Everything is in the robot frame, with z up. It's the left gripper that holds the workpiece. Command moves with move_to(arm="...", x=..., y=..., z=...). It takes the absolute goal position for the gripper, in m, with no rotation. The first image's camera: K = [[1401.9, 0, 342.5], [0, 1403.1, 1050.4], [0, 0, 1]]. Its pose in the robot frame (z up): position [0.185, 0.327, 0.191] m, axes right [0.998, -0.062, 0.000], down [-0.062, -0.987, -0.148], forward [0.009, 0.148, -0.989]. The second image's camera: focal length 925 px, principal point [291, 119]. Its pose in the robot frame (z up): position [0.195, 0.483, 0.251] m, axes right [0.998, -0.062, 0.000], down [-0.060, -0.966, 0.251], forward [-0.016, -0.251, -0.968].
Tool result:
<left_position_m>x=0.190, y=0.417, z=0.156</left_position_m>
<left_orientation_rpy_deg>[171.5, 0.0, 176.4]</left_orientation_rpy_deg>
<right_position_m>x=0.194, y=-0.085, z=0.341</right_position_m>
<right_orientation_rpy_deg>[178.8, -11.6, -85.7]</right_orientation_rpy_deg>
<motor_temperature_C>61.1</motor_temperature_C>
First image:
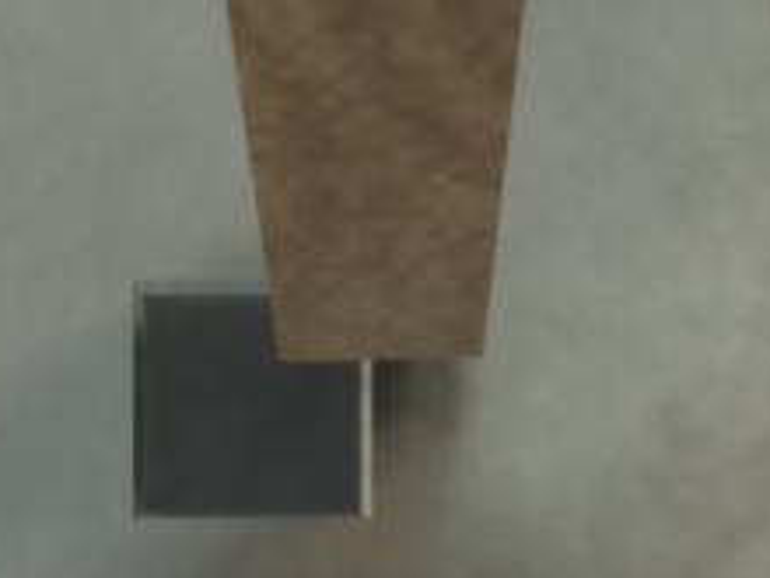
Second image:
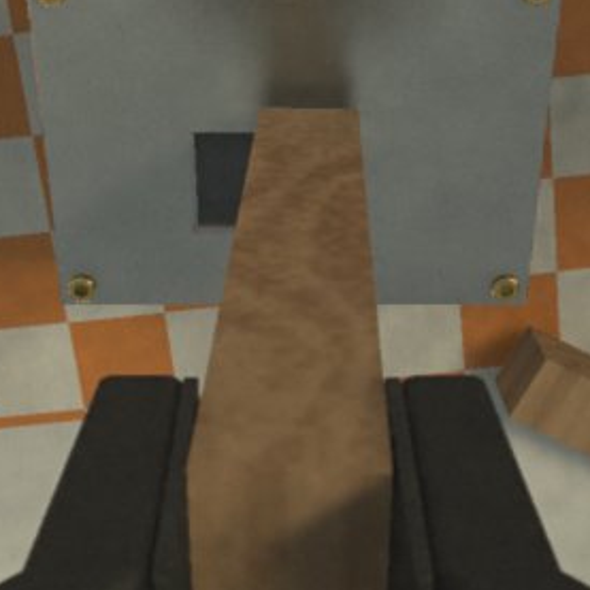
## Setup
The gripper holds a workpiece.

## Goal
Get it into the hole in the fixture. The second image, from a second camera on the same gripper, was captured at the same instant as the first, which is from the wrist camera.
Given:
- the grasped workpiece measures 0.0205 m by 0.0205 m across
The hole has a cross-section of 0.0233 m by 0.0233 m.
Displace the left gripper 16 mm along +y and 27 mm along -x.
move_to(arm="left", x=0.163, y=0.433, z=0.156)
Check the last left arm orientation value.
[171.5, 0.0, 176.4]
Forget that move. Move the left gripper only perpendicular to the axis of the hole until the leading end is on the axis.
move_to(arm="left", x=0.176, y=0.407, z=0.154)
